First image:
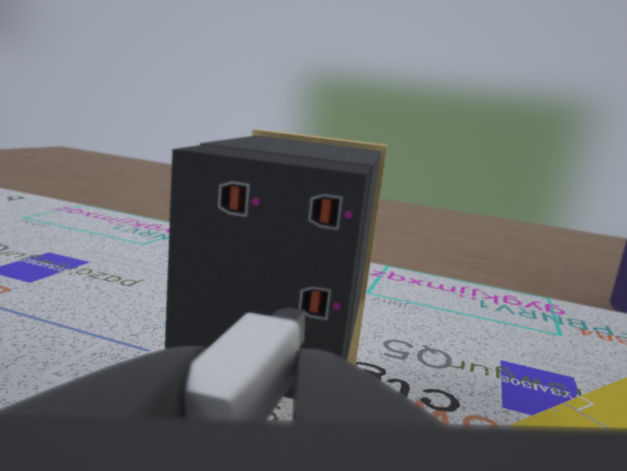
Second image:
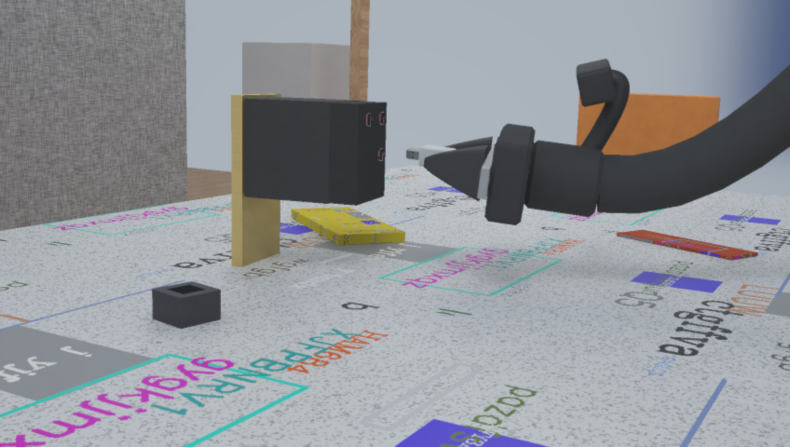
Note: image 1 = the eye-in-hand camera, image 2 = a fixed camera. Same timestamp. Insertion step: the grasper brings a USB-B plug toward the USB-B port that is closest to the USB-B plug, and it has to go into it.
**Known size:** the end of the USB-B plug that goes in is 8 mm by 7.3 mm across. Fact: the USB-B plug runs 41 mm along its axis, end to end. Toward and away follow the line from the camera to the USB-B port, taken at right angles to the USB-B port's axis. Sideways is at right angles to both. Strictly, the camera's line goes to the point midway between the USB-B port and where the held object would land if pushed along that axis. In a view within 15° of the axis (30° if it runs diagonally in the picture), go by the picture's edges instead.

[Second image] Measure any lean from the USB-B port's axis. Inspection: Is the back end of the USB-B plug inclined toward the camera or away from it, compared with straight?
The back end is inclined 8° toward the camera.
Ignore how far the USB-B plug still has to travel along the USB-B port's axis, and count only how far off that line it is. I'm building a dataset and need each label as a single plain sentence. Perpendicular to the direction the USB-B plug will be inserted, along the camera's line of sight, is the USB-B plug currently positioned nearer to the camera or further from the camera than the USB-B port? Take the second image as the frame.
It is positioned nearer to the camera.
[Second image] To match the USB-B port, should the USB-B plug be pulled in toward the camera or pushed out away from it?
Pushed out
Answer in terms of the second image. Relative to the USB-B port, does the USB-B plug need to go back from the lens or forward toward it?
Back from the lens, 2.7 mm.
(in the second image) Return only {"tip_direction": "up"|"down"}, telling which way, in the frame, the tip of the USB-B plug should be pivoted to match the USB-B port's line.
{"tip_direction": "down"}
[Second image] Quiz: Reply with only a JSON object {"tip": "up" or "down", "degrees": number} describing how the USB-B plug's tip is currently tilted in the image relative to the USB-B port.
{"tip": "up", "degrees": 4}
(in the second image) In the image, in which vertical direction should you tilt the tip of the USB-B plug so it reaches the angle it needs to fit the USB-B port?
Down
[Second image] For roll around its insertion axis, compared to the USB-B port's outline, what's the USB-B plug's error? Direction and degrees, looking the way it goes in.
Counterclockwise 4°
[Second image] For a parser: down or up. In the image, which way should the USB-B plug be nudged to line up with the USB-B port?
down
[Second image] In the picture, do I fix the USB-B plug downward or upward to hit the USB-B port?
Fix it downward in the picture.
